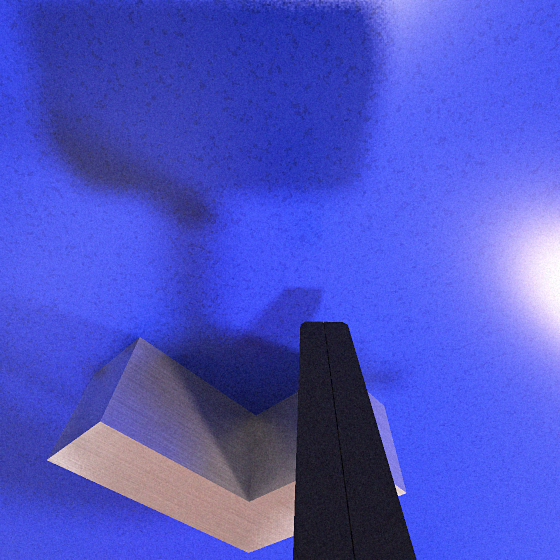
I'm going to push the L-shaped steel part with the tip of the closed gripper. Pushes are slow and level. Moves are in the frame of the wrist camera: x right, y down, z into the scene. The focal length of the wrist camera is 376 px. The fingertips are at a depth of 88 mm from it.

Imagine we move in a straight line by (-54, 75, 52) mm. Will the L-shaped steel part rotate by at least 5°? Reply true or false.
true
